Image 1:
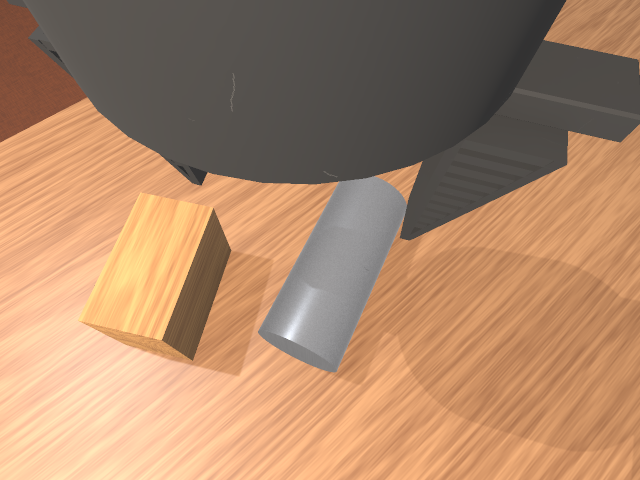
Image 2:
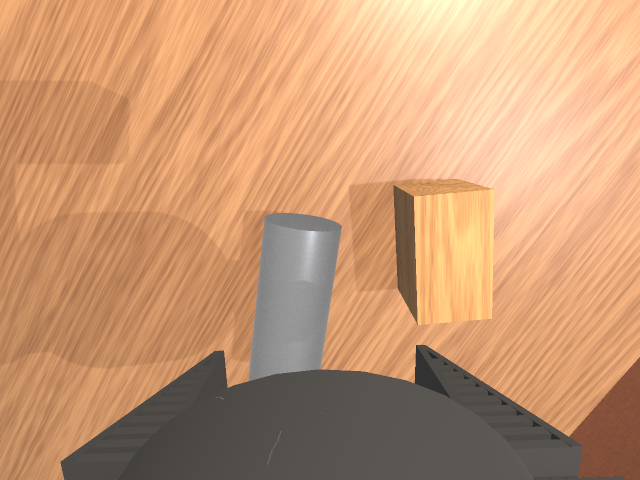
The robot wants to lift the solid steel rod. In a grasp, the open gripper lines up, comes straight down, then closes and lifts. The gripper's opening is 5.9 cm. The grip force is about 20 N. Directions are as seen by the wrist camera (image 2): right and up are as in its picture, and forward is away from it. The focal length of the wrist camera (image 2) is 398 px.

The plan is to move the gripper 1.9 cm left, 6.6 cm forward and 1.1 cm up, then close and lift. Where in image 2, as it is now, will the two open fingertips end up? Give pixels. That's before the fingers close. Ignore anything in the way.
(218, 302) and (341, 298)

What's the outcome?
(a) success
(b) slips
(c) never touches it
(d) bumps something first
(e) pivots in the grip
a

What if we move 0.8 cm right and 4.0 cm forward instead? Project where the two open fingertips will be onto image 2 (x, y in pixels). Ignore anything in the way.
(267, 338) and (410, 334)

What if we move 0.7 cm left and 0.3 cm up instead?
(203, 360) and (392, 355)

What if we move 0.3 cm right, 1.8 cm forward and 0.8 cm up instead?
(246, 330) and (411, 325)

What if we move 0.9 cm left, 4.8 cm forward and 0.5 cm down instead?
(232, 345) and (368, 341)
